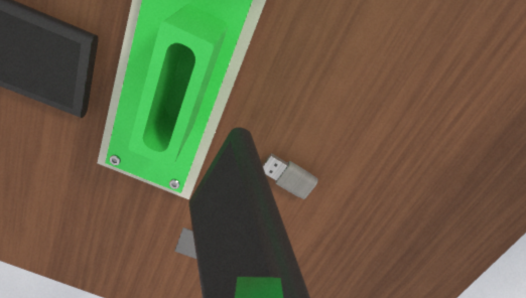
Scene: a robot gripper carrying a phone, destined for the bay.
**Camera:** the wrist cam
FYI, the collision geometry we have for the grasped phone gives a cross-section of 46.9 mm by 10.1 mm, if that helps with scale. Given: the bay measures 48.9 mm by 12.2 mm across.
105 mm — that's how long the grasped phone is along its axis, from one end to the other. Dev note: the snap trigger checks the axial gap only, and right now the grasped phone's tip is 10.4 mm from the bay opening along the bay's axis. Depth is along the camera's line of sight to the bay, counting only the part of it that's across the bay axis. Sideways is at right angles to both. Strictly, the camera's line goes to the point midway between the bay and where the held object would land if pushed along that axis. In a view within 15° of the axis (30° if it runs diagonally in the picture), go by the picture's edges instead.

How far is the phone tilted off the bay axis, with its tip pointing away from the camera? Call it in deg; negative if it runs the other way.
-1
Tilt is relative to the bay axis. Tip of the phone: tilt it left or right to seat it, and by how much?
Right by 19°
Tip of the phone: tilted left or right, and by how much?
Left by 19°
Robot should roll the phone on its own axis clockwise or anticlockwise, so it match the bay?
anticlockwise
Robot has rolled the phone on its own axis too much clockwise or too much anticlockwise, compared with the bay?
clockwise
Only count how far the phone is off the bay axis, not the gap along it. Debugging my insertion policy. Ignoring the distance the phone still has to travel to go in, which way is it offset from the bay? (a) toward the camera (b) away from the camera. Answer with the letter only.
b
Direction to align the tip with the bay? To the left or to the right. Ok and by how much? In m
0.0323 m left
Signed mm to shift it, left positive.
32.3 mm
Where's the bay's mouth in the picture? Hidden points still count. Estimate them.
(167, 101)
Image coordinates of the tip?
(218, 171)
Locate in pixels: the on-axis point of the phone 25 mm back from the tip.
(227, 208)
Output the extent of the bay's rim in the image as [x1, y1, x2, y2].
[143, 42, 195, 151]
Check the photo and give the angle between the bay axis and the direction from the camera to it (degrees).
24
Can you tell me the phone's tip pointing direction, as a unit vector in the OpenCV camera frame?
[-0.20, -0.71, 0.68]
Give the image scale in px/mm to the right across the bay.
2.5
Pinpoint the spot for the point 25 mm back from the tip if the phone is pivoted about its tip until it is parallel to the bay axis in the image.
(209, 200)
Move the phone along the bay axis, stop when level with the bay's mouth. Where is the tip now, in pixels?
(221, 161)
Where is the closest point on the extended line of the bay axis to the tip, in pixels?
(161, 110)
